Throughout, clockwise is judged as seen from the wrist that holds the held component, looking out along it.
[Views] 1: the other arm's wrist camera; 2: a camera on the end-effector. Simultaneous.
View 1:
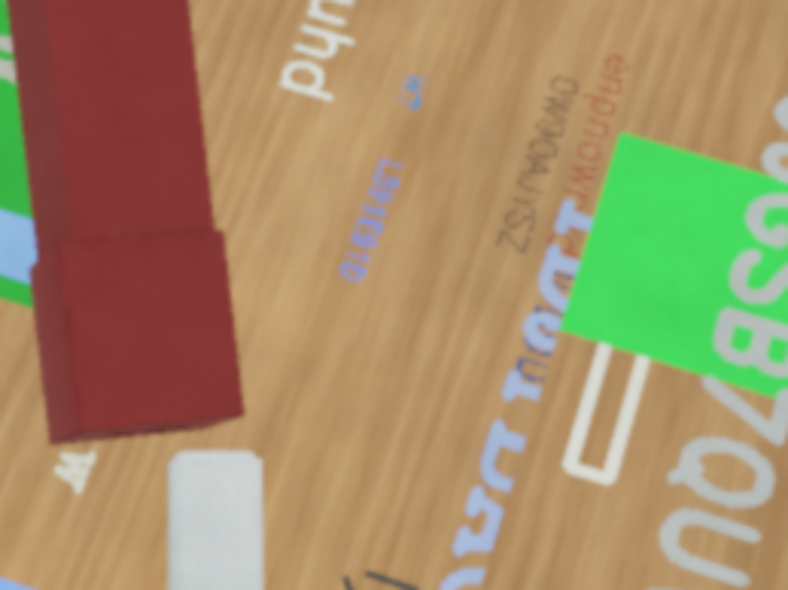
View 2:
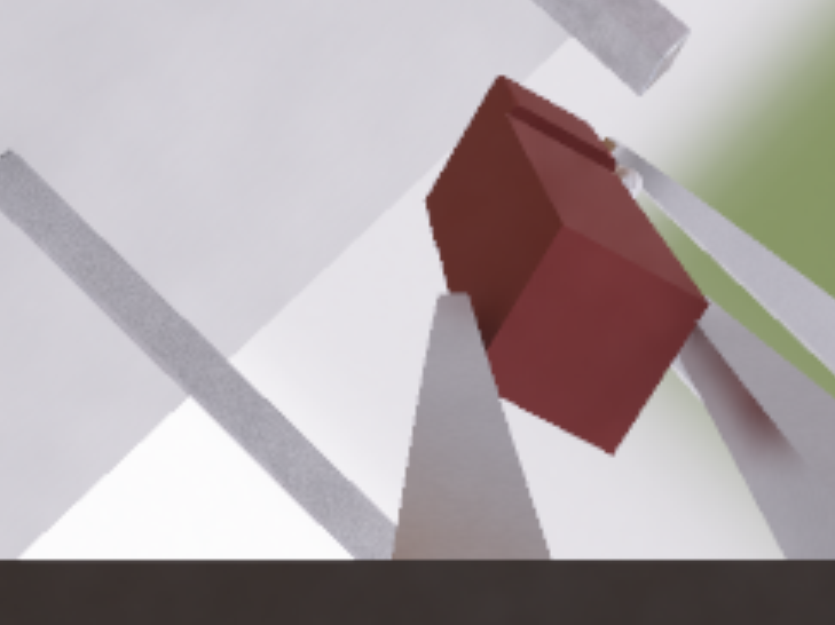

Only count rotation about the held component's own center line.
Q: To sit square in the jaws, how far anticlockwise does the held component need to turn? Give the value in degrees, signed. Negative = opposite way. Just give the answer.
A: 28

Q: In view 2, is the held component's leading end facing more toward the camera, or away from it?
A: Away
